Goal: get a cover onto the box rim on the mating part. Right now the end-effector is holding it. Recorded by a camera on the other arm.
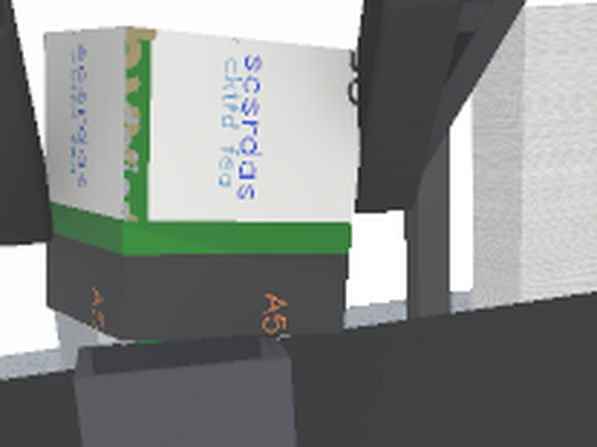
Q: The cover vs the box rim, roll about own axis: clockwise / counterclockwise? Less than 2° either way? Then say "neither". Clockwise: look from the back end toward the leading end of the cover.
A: counterclockwise

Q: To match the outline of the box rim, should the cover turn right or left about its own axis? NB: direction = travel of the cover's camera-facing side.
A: left

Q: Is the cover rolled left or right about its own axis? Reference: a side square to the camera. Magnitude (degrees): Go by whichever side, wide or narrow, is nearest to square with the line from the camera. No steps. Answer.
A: right, 27.6°

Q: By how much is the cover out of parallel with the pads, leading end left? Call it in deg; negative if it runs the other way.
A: +7.7

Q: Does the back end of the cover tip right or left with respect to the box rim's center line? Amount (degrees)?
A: right, 7.7°

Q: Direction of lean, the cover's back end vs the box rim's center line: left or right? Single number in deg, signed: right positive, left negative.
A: +7.7

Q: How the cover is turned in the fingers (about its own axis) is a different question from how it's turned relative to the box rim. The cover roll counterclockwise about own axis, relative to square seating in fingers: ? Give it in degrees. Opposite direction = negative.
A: +23.6

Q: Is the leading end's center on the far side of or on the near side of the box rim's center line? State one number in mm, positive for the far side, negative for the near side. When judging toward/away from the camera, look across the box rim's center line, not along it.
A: +5

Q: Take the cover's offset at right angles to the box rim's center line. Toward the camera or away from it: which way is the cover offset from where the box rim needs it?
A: Away

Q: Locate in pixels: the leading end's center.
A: (192, 321)

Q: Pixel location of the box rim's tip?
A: (178, 352)

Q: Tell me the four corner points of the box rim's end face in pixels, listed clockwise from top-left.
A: (78, 347), (270, 328), (290, 357), (73, 379)

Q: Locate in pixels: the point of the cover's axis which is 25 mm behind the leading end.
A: (201, 91)

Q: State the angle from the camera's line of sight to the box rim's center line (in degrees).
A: 78.4°

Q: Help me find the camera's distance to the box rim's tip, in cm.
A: 12.9 cm

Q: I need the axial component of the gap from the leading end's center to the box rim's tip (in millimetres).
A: 2 mm

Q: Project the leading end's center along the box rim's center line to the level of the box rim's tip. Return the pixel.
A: (194, 341)

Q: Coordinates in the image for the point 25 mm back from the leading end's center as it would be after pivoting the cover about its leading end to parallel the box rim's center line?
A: (170, 91)

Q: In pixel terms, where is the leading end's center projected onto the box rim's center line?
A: (176, 330)
